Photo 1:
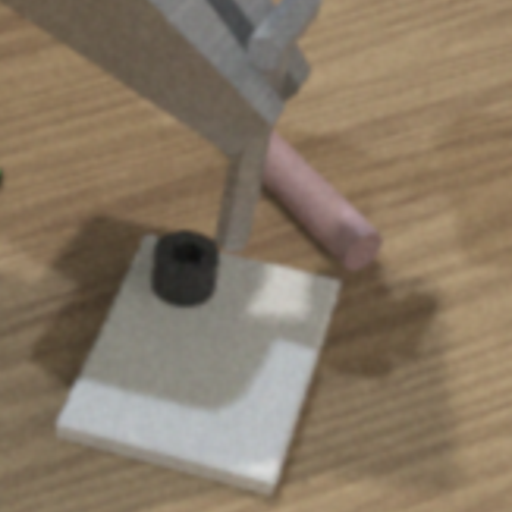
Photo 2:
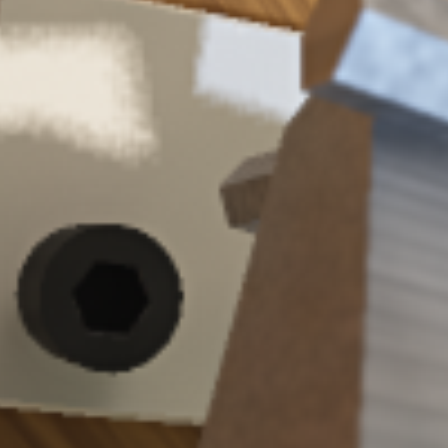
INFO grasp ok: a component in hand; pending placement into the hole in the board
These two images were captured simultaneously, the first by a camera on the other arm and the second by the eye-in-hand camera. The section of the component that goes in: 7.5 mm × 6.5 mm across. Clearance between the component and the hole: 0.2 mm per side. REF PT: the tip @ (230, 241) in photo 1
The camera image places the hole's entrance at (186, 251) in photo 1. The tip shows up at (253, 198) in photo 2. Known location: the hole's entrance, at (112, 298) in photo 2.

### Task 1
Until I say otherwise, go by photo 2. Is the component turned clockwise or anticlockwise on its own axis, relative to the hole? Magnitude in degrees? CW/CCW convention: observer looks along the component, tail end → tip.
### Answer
clockwise, 9°

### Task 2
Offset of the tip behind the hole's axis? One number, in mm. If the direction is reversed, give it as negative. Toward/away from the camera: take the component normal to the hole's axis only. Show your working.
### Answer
Photo 2: tip at (253, 198), hole at (112, 298)
Photo 1: tip at (230, 241), hole at (186, 251)
Let g be the gap along the axis, d the offset away from photo 2's camera, and s the offset downward in photo 2
s ≈ -10.1 mm
In photo 2 it looks 11.3 mm out along the axis: 0.3 g + 0.94 d + 0.13 s = 11.3
In photo 1 it looks 3.0 mm out along the axis: 0.75 g - 0.66 d + 0.08 s = 3.0
Solving: g = 13.2 mm, d = 9.2 mm
Answer: 9.2
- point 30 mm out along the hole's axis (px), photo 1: (198, 143)
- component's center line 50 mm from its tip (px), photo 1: (273, 38)
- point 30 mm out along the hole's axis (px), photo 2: (229, 318)
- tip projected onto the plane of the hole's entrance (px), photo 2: (201, 202)
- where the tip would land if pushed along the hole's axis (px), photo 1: (224, 287)

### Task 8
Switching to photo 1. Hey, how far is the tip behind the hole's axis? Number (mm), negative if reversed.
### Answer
-10.1

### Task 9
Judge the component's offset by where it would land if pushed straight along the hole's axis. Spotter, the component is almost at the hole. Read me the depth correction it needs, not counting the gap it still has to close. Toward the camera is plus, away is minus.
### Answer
-10.1 mm
